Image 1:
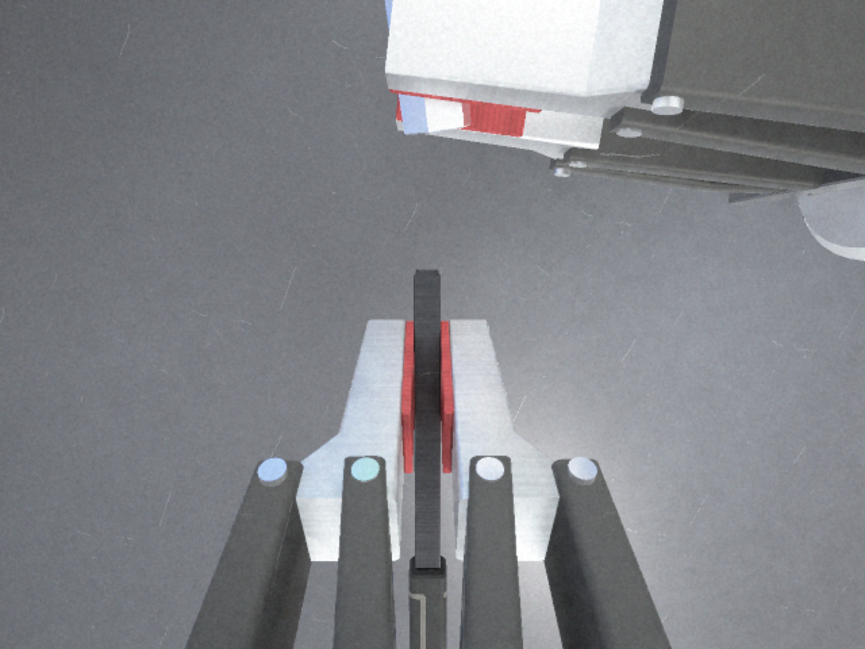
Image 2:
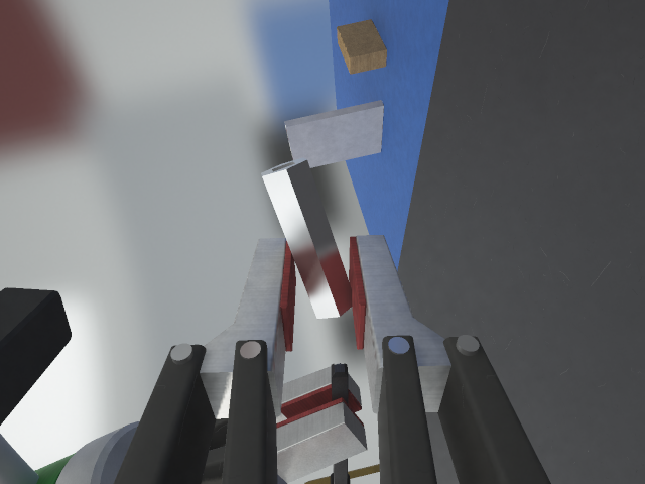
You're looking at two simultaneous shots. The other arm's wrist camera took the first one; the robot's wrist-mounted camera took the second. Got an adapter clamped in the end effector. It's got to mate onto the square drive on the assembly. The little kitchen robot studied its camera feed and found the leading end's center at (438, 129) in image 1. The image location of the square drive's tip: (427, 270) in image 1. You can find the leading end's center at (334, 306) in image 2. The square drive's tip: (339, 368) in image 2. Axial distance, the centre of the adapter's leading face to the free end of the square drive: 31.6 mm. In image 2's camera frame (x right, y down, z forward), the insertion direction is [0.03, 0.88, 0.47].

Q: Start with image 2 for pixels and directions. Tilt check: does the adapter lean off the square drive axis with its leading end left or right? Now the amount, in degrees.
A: 17° right
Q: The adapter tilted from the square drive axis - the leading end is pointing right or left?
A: right
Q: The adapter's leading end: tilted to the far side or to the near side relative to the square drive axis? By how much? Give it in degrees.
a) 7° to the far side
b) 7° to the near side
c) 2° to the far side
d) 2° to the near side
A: b
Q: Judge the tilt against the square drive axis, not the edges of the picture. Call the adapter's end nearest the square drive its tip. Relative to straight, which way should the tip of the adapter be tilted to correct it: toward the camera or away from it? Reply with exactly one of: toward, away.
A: away
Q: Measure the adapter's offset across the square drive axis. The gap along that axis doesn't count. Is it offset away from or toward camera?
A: Toward
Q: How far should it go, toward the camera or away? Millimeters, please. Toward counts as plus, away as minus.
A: -2.7 mm
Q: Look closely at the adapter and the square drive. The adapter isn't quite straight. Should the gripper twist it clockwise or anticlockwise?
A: clockwise
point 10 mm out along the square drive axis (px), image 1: (427, 227)
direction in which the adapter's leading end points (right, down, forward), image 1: [0.14, 0.91, 0.40]
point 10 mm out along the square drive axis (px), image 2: (339, 348)
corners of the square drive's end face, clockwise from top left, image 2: (332, 363), (345, 362), (346, 373), (332, 373)
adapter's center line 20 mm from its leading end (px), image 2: (315, 253)
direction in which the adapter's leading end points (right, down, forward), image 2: [0.32, 0.89, 0.32]
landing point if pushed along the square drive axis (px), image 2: (335, 373)
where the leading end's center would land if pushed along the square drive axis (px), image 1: (438, 270)
